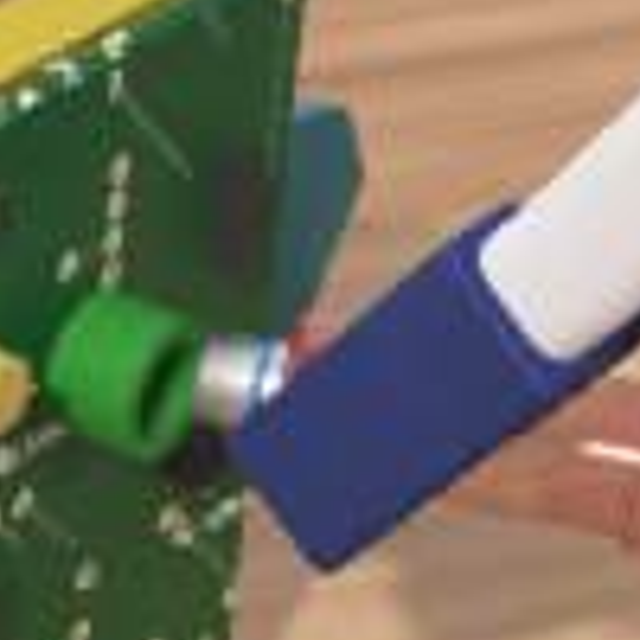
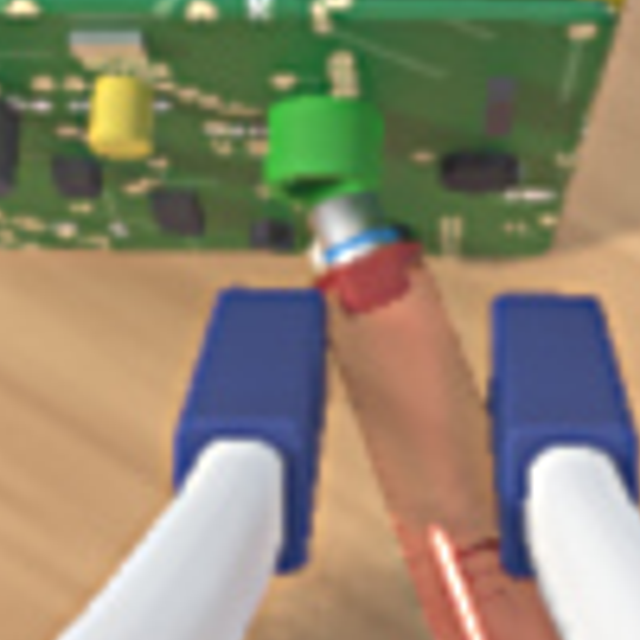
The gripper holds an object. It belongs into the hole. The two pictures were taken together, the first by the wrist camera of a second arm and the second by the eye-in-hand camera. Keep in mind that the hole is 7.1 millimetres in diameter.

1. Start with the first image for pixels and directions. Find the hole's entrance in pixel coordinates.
x=168, y=392
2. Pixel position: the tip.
x=203, y=375
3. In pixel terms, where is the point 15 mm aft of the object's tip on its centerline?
x=419, y=418
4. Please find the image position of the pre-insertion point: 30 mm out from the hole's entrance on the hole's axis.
x=544, y=555
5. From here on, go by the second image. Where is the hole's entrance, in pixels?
x=323, y=190
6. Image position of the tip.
x=342, y=204
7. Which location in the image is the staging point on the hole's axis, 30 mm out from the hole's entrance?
x=308, y=557
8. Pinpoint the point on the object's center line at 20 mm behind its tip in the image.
x=427, y=430
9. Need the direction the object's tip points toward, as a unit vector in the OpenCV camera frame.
[-0.35, -0.86, 0.37]
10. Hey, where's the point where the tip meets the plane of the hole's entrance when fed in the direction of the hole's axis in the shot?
x=343, y=187
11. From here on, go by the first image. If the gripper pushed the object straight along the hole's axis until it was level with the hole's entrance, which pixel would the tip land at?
x=185, y=367
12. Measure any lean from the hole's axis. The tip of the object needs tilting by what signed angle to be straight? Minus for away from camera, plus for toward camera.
-19°
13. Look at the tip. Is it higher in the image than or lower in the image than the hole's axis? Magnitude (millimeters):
2.0 mm higher
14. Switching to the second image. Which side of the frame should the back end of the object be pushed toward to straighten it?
Left
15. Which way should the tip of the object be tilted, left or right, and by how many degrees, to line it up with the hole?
Right, 22 degrees
